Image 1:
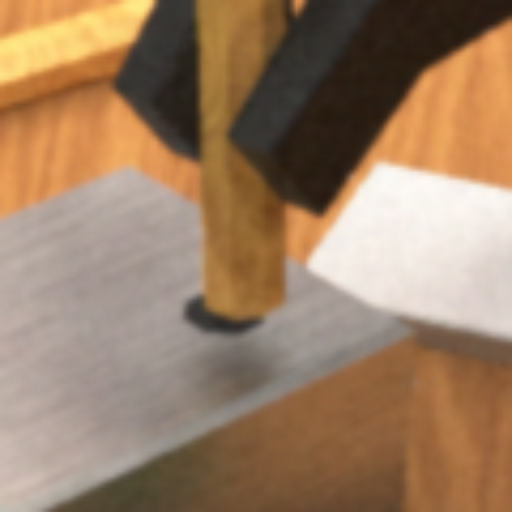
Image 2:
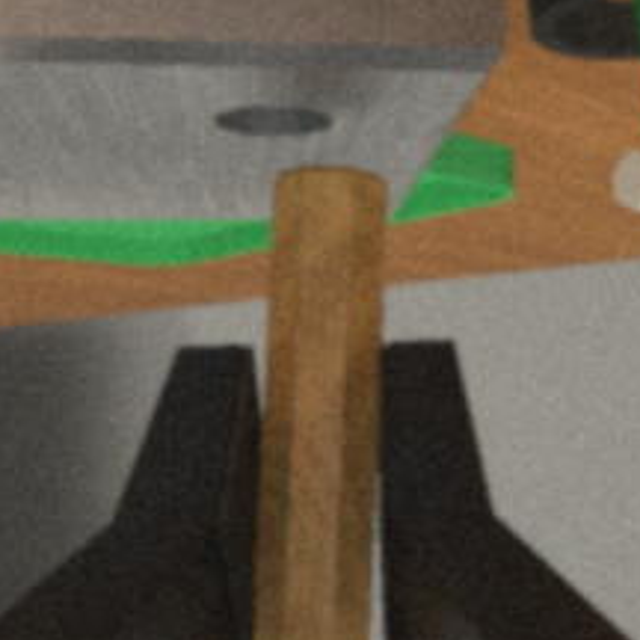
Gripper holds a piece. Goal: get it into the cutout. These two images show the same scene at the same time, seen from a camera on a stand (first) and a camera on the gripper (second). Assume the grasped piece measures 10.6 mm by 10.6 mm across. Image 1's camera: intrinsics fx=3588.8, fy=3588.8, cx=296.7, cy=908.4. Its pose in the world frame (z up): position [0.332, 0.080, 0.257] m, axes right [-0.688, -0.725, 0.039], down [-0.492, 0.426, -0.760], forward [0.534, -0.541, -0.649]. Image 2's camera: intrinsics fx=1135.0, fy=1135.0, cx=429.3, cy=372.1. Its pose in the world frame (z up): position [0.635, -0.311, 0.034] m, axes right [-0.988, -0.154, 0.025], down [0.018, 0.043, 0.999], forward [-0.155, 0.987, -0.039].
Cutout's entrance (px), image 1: [224, 312]
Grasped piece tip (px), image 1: [244, 302]
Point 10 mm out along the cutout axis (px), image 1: [226, 246]
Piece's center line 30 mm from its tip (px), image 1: [241, 89]
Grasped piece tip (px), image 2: [332, 176]
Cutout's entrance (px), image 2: [274, 122]
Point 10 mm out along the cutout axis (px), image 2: [276, 228]
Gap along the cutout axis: 5 mm
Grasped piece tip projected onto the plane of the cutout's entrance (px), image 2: [331, 127]
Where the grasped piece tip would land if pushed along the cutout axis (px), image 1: [243, 333]

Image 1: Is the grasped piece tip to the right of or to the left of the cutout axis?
Right

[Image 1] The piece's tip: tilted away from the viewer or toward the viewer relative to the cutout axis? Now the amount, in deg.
Toward, 3°

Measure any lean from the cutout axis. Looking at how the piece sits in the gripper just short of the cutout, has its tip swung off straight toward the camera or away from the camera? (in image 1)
Its tip has swung 3° toward the camera.

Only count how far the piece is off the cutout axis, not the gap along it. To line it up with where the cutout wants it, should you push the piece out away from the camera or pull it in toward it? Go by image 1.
Push out

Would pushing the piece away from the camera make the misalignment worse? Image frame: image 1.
No

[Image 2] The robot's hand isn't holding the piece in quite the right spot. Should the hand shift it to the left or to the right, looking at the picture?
It should shift it to the left.
